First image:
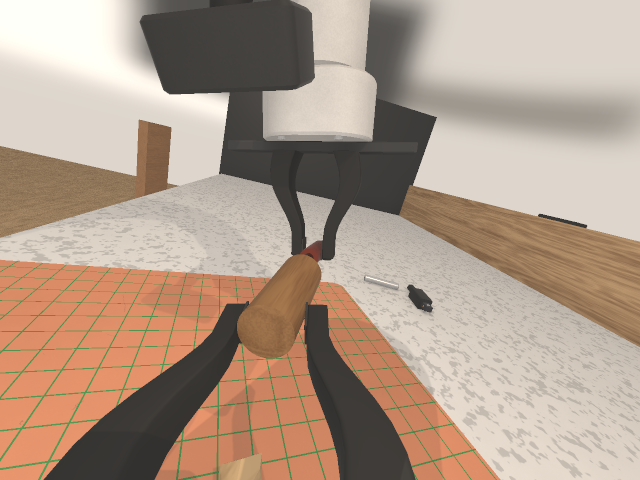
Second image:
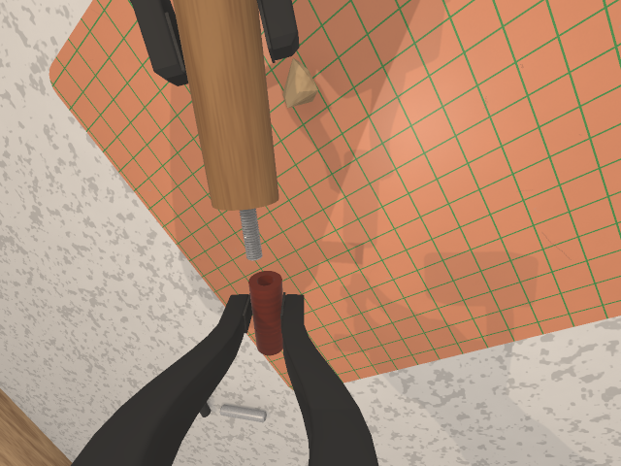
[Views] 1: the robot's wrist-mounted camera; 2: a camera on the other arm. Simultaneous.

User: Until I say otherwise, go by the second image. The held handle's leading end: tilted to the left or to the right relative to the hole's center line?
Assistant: right
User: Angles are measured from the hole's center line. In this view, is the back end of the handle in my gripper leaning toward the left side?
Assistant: Yes
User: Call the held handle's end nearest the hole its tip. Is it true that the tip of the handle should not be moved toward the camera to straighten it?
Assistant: Yes
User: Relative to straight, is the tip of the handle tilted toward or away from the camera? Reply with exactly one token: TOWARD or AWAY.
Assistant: TOWARD
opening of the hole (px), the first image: (308, 257)
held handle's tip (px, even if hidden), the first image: (309, 261)
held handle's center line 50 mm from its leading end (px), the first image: (287, 296)
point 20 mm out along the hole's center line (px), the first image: (300, 265)
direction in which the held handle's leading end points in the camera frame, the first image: [0.18, -0.25, 0.95]
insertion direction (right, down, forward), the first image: [0.23, -0.16, 0.96]
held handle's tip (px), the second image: (254, 257)
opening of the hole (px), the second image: (265, 280)
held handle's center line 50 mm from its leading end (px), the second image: (232, 107)
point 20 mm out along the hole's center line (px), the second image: (261, 235)
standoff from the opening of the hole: 11.1 mm
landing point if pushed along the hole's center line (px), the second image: (257, 281)
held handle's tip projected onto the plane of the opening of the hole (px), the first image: (313, 257)
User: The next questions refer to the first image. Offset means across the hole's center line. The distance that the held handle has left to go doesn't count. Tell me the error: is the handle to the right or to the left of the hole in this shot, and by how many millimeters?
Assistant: To the right, 3.2 millimeters
